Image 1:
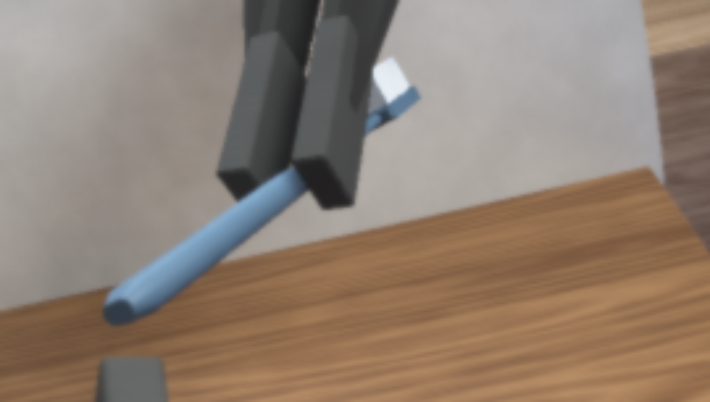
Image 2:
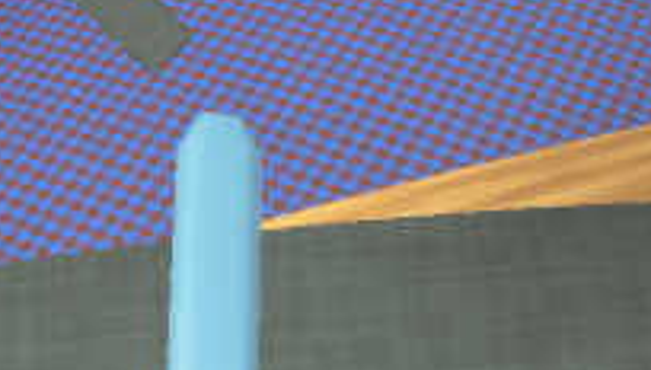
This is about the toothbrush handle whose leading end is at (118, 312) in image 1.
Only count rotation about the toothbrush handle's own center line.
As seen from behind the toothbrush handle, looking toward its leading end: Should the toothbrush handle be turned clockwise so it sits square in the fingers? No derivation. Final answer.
no
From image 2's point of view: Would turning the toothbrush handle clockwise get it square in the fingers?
no
